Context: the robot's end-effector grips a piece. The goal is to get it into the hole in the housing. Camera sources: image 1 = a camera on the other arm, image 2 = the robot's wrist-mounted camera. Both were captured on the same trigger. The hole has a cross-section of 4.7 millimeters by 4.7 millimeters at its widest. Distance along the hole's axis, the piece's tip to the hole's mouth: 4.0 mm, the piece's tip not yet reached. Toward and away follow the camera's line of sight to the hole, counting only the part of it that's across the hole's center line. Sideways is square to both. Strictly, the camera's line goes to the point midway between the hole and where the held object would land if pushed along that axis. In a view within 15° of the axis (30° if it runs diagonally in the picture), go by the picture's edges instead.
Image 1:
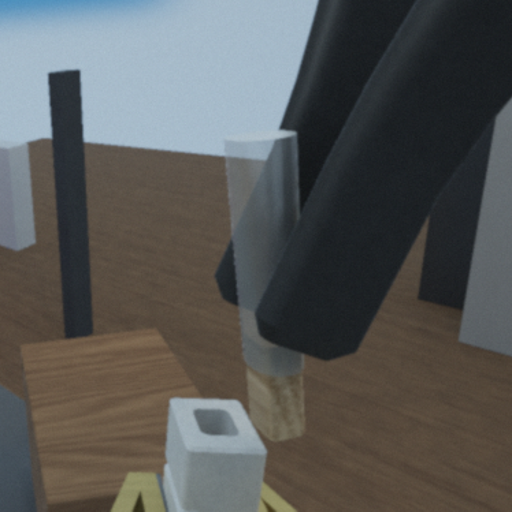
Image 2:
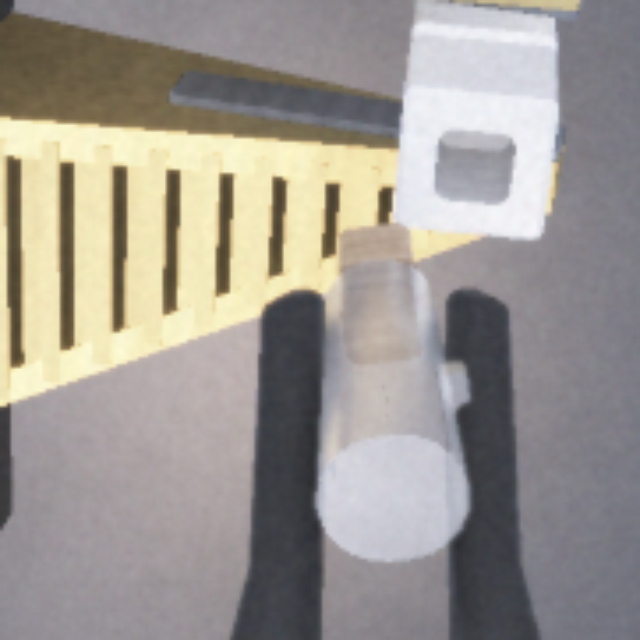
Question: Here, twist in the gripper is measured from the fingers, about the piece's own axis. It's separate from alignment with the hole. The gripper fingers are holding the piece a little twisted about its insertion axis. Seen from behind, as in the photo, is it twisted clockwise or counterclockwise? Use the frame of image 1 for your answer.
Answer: Counterclockwise

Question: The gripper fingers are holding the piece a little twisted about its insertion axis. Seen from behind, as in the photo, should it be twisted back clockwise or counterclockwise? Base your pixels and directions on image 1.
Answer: Clockwise
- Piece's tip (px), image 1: [276, 426]

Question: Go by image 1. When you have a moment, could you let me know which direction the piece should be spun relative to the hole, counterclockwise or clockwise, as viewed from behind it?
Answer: Clockwise

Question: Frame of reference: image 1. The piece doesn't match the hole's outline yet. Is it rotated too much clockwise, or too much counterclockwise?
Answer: It's rotated too much counterclockwise.
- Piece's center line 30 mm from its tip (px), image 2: [391, 472]

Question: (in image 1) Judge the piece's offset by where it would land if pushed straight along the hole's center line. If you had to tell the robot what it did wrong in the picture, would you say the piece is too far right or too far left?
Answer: I'd say it's too far right.

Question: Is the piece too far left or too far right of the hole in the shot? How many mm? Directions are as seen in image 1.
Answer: Right, 6 mm
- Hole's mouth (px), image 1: [215, 421]
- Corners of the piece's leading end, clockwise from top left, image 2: [335, 228], [409, 220], [417, 289], [344, 297]

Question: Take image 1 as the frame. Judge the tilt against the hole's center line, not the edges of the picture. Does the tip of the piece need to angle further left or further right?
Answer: Further left

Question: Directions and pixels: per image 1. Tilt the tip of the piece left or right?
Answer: Left
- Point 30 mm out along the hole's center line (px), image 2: [462, 427]
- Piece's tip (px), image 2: [376, 259]
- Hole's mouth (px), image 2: [474, 167]
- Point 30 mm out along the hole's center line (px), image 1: [240, 189]
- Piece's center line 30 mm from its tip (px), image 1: [260, 163]
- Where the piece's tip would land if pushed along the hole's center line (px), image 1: [272, 456]
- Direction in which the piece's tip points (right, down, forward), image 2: [-0.03, -0.42, 0.91]

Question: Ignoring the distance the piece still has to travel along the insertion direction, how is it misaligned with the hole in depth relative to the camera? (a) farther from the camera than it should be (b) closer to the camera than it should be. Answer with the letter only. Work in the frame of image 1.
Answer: b

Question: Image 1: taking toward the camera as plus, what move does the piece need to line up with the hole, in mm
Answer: -3 mm
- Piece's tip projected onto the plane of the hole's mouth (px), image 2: [380, 229]
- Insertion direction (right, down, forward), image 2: [0.06, -0.53, 0.84]

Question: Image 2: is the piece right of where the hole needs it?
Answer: no

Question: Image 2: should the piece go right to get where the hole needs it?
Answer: yes
